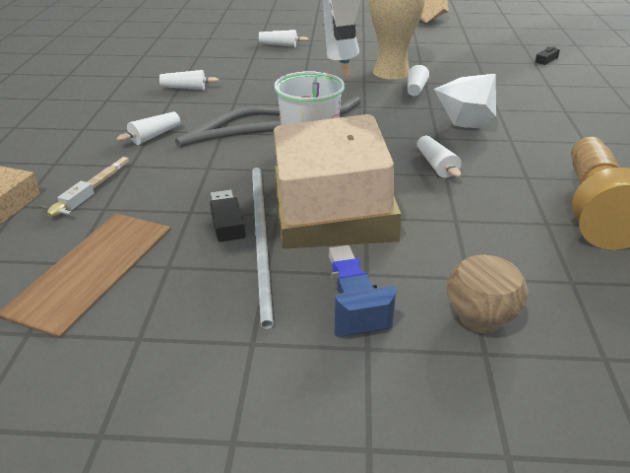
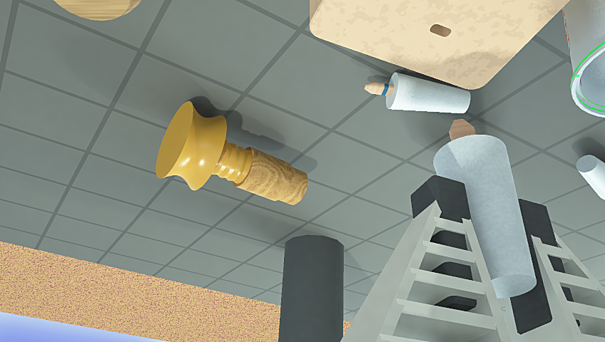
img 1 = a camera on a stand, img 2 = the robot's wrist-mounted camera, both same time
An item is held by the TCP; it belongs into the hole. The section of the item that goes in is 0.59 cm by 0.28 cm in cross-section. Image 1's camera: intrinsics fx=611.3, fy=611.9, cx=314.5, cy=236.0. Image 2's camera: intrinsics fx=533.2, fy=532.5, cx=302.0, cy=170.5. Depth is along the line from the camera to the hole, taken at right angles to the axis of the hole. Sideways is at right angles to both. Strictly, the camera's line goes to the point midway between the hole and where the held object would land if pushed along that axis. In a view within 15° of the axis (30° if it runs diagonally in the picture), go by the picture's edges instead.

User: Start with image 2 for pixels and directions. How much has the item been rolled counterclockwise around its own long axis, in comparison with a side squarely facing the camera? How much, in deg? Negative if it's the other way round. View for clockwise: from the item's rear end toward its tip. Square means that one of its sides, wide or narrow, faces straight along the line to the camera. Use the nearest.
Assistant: -15

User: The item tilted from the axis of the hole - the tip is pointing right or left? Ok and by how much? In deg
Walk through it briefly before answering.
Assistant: Tip at (458, 121)
30 mm back along its center line: (488, 220)
If it were straight, that would be at (479, 226)
The difference has a component of 9.9 px right
At about 4.91 px/mm, that's 9.9 / 4.91 = 2.0 mm
Its rear end leans asin(2.0 / 30) = 4° that way, so its tip points left
=> 4 degrees left

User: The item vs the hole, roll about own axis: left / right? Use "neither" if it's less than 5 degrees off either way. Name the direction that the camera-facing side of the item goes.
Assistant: Left

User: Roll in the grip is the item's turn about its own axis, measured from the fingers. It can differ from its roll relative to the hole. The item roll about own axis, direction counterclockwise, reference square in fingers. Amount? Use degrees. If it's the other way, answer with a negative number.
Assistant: +32

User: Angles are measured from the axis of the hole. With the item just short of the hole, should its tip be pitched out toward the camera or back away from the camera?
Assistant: Out toward the camera

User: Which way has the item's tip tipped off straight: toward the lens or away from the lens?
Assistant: Away from the lens, by 4°.
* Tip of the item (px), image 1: (346, 76)
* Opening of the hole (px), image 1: (350, 137)
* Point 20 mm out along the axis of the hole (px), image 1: (348, 102)
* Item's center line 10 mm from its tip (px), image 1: (343, 57)
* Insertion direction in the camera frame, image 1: [0.09, 0.80, 0.59]
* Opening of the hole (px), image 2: (440, 30)
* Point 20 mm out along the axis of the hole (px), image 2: (450, 80)
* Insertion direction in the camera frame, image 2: [0.02, -0.82, 0.58]
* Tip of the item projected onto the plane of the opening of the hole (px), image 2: (440, 30)
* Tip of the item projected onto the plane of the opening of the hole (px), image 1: (350, 137)

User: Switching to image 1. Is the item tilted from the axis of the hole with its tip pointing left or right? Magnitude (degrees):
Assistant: 5 degrees right

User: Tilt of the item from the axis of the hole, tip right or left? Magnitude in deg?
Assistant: 5 degrees right
